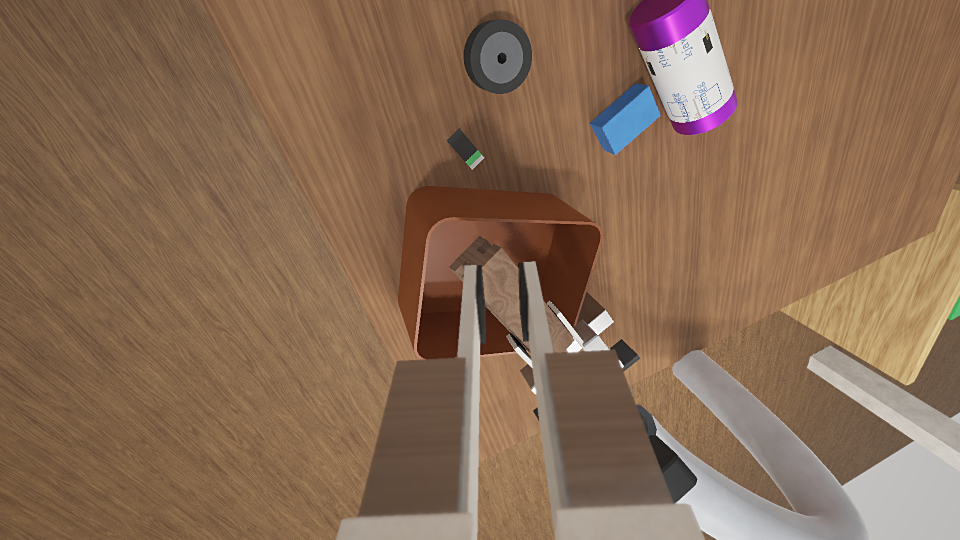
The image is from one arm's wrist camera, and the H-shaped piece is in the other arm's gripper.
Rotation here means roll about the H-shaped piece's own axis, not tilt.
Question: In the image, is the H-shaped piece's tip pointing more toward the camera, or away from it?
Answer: Toward
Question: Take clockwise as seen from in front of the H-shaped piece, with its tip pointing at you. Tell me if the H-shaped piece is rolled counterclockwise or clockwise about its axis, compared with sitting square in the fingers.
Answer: Counterclockwise
